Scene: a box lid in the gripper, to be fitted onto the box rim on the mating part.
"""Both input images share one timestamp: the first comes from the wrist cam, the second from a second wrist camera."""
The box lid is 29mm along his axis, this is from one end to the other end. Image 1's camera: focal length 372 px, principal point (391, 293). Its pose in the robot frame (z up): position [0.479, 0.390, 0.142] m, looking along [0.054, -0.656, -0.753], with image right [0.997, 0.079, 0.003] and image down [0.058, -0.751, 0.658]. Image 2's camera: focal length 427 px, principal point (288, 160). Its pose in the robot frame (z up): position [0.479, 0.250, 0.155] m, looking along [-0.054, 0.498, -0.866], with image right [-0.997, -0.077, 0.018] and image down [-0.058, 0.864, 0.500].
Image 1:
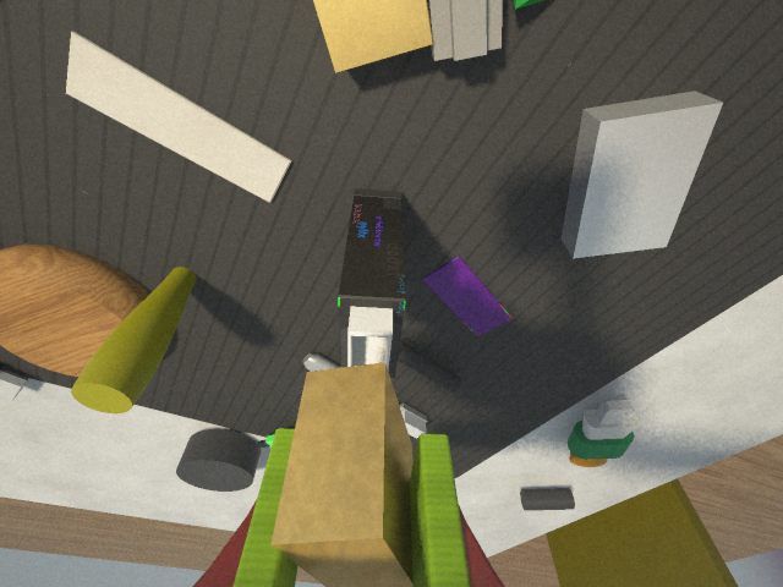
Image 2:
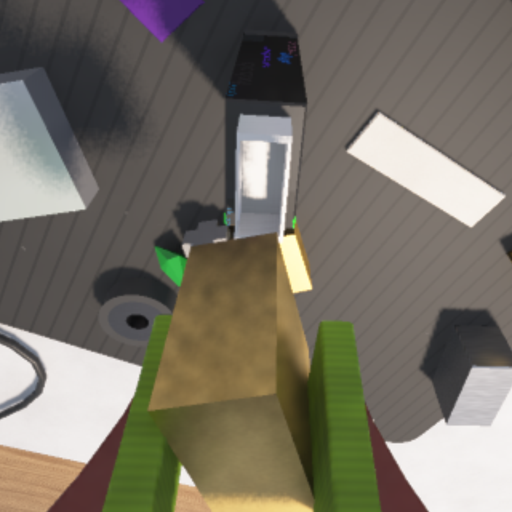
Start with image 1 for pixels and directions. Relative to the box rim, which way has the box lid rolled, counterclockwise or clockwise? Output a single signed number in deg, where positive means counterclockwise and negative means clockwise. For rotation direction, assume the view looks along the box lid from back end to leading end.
15

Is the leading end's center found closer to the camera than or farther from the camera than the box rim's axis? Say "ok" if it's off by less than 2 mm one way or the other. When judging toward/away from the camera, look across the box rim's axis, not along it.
closer

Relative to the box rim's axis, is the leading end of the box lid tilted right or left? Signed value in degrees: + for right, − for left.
0

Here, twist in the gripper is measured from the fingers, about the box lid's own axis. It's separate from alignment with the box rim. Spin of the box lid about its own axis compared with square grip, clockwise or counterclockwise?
counterclockwise

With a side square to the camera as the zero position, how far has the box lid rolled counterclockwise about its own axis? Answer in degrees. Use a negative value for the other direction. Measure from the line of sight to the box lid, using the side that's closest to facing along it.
15
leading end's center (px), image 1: (365, 411)
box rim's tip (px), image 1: (368, 366)
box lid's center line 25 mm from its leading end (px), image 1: (358, 542)
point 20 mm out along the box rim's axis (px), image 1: (364, 432)
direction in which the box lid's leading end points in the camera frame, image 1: [0.00, -0.66, 0.75]
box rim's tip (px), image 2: (261, 192)
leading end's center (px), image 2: (255, 301)
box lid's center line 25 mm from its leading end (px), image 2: (247, 437)
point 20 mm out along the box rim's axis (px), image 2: (257, 253)
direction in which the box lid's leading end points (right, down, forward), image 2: [-0.02, -0.50, 0.86]
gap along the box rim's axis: 21 mm
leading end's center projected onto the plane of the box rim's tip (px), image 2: (259, 231)
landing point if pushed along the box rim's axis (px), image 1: (369, 339)
